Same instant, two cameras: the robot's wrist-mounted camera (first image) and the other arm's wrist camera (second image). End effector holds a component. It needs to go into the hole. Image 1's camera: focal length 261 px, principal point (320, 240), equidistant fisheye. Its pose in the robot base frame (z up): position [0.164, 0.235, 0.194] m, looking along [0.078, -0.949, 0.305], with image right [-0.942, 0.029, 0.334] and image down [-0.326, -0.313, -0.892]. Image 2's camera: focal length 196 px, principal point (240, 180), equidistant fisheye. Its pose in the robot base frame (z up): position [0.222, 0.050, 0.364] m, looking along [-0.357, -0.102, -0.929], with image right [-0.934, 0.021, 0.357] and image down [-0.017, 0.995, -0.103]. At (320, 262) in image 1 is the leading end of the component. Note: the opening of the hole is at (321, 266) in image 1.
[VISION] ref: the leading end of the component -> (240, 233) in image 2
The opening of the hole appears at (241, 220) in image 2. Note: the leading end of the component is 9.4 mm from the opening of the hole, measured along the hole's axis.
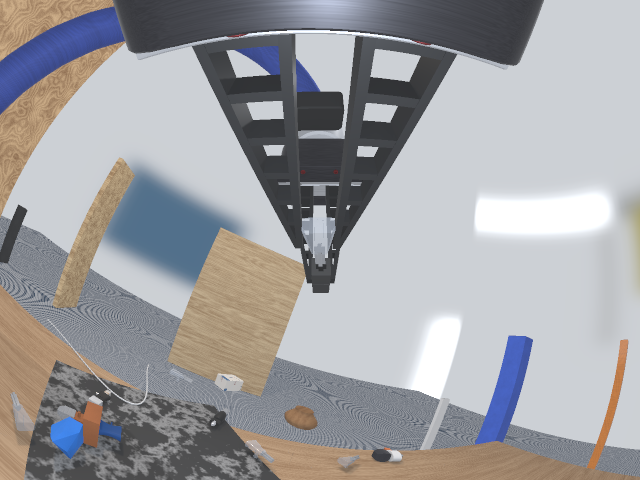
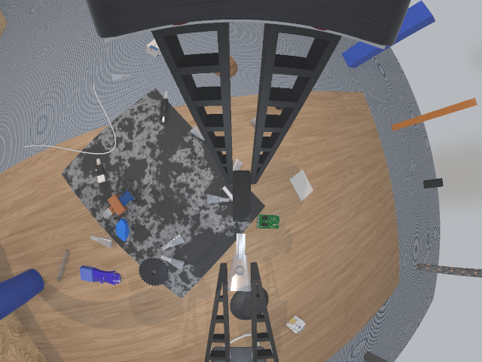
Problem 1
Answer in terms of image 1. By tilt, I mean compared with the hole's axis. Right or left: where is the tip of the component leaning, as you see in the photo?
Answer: right
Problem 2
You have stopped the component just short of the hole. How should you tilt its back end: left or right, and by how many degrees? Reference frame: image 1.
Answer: Right, 2°
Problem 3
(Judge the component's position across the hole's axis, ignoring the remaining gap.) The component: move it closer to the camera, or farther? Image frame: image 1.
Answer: Farther
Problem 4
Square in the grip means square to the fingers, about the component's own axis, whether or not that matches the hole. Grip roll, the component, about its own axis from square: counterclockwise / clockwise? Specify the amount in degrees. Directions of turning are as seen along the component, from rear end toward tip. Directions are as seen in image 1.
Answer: Hard to tell from this view: probably between 18° clockwise and 10° counterclockwise. I'd look again from closer, or from another side.
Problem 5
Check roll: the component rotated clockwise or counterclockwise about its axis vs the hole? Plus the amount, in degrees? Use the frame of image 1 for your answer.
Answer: Can't tell exactly from this view: somewhere between 22° clockwise and 6° counterclockwise. I'd look again from closer, or from another side.
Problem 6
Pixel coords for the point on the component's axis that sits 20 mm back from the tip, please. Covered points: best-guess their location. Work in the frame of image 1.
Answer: (319, 246)
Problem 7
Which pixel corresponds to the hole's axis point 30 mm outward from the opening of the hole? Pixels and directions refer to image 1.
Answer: (321, 244)
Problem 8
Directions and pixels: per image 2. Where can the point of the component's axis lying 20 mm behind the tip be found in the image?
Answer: (240, 261)
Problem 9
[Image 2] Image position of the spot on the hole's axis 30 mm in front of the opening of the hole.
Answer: (241, 262)
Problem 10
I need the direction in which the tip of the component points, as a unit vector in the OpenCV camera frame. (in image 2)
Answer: [0.03, -0.94, 0.33]
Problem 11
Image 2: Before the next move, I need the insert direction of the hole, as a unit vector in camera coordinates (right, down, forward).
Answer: [0.00, -0.95, 0.31]
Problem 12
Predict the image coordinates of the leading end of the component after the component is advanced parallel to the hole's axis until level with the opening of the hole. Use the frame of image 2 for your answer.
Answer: (240, 220)
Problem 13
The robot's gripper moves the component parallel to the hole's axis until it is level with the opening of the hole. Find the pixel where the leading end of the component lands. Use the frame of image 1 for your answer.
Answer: (320, 268)
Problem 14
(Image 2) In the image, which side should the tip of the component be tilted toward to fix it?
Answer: Left
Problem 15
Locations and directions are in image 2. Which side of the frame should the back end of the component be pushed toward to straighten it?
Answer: Right
